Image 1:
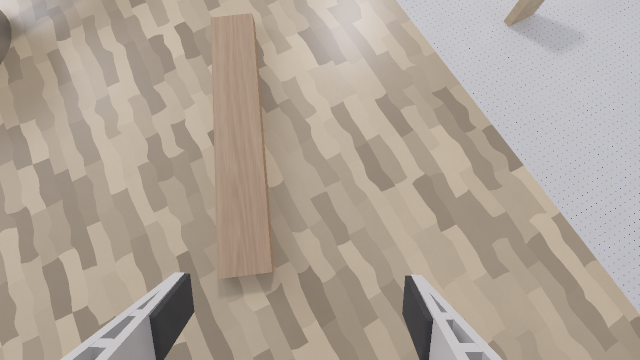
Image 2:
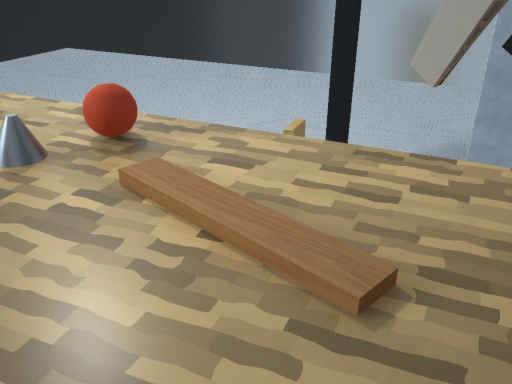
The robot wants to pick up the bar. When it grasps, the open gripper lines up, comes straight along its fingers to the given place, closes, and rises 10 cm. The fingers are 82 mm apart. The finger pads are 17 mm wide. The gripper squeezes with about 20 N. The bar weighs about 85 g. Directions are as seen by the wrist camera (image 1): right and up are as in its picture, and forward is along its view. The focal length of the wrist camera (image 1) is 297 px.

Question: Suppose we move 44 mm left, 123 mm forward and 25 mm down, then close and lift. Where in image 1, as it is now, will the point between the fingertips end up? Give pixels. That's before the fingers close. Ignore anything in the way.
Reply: (254, 266)

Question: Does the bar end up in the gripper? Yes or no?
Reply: Yes
